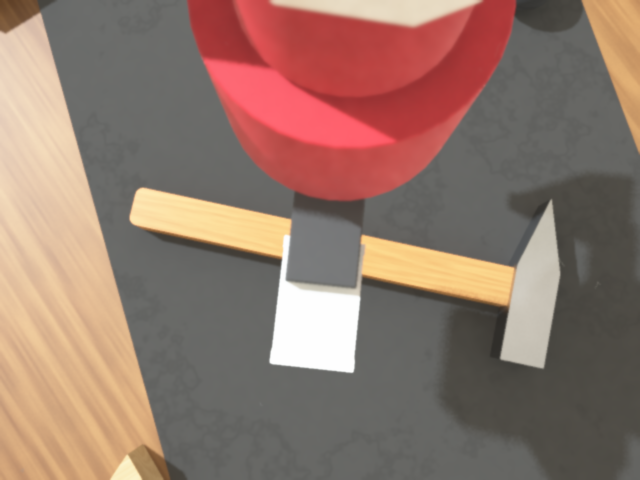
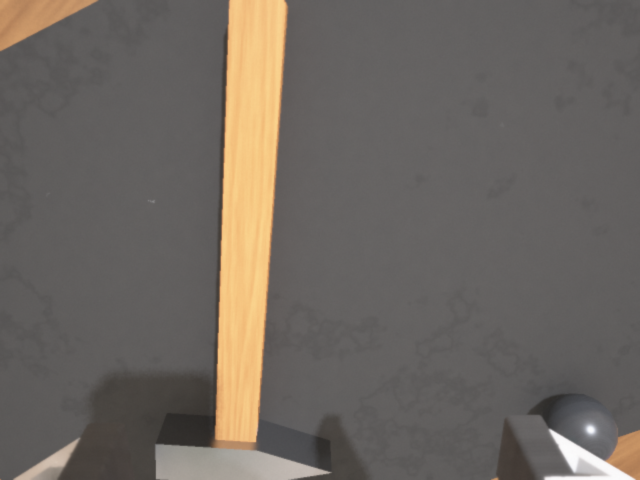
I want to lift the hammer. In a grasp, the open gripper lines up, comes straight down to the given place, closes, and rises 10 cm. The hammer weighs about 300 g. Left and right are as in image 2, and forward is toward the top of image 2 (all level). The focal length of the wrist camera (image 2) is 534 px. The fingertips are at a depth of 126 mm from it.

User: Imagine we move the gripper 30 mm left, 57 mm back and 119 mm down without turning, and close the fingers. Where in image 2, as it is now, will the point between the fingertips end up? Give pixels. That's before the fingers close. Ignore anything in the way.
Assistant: (250, 360)

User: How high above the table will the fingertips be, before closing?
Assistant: 7 mm

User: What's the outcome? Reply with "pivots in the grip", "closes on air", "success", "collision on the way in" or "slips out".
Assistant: success

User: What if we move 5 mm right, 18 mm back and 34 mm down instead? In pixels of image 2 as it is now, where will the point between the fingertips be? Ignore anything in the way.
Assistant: (332, 412)

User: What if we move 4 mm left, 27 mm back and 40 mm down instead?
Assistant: (302, 422)

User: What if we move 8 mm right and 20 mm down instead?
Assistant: (346, 395)

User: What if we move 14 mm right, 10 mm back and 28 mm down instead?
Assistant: (361, 405)

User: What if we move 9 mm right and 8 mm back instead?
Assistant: (353, 475)

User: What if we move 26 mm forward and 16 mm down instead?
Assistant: (315, 318)
